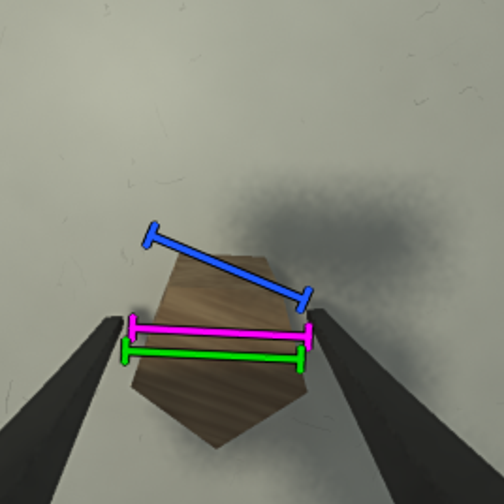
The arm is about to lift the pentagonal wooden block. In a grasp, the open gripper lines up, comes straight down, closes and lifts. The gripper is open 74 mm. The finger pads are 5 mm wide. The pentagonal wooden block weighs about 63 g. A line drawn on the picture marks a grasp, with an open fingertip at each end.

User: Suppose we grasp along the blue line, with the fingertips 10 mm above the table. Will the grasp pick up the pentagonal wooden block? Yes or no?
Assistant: No
